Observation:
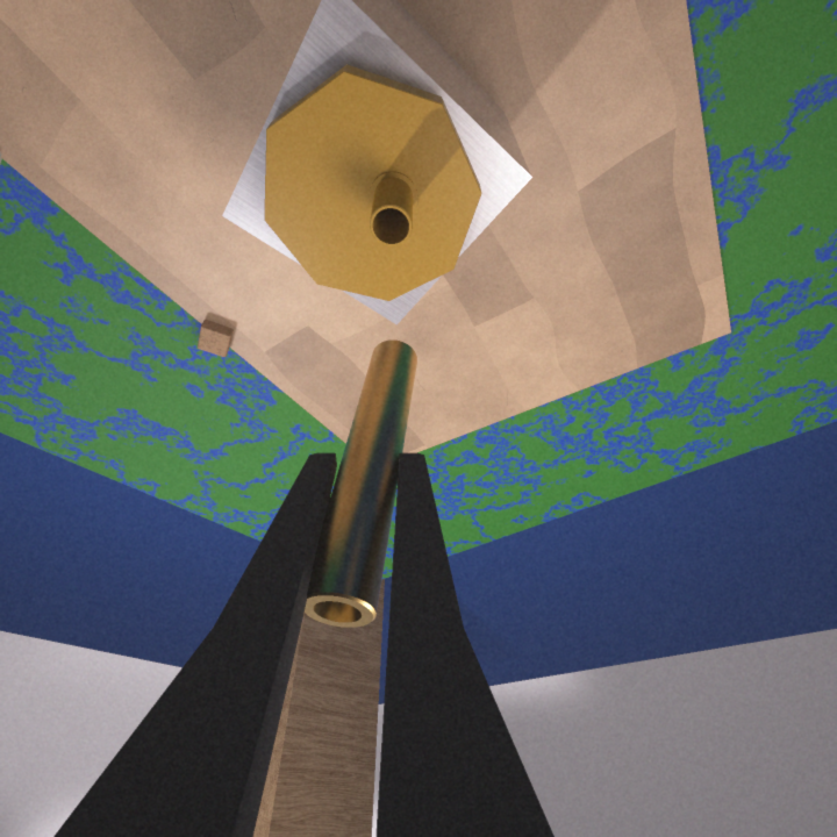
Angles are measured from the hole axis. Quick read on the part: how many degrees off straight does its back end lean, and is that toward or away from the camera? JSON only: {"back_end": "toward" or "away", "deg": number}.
{"back_end": "toward", "deg": 4}
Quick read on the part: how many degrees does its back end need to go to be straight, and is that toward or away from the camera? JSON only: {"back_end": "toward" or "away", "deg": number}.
{"back_end": "away", "deg": 4}
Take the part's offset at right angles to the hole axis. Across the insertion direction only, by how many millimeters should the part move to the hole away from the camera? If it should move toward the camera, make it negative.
+2.2 mm
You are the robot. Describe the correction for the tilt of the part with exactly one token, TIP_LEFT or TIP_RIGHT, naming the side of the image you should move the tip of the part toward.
TIP_LEFT
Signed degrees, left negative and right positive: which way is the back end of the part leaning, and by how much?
-6°
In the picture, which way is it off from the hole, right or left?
right
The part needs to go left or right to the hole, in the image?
Left
